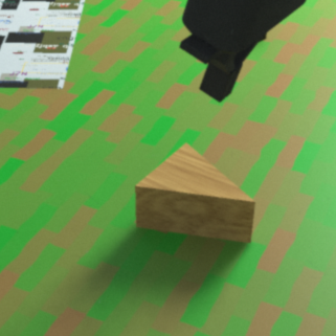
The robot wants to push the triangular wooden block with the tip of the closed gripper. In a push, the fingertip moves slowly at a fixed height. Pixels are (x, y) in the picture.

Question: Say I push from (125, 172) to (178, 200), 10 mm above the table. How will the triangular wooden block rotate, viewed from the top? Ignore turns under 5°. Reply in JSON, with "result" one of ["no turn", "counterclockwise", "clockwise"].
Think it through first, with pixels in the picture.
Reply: In the picture, it goes mostly right.
The center of mass is at (190, 196). Projected to the push's height, it's at (190, 206).
The push's line passes through the center of mass.
Pushing right, through the center of mass, slides it with almost no turn.
Answer: {"result": "no turn"}
